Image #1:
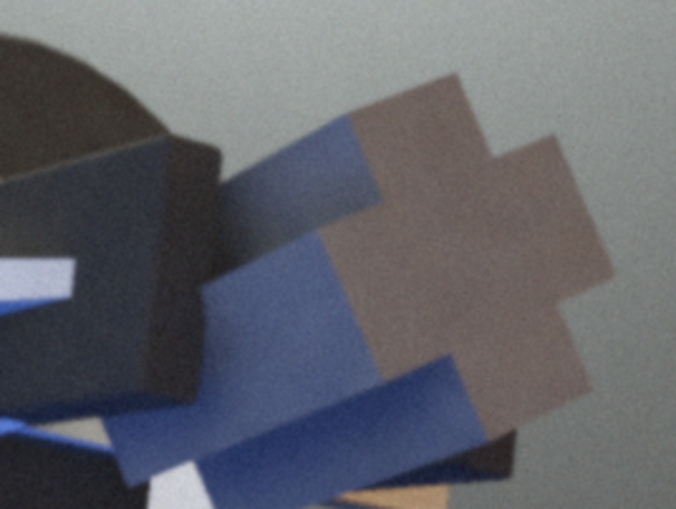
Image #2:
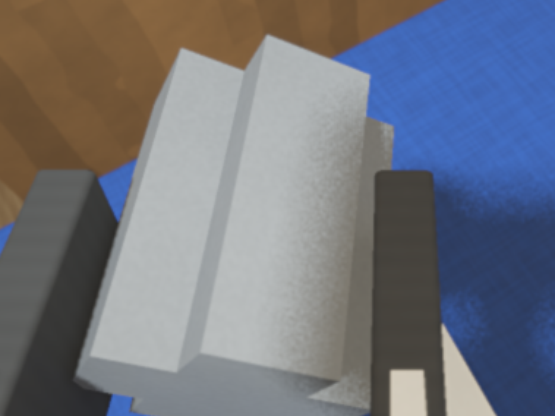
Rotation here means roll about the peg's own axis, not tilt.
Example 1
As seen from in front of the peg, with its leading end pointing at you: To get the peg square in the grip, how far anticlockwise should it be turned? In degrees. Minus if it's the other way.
-29

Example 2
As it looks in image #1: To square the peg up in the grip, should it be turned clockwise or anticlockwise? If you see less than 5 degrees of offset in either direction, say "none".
clockwise

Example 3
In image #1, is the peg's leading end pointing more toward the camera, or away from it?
toward

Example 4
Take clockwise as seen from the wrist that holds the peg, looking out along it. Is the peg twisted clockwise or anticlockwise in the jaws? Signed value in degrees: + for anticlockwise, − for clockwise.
-29
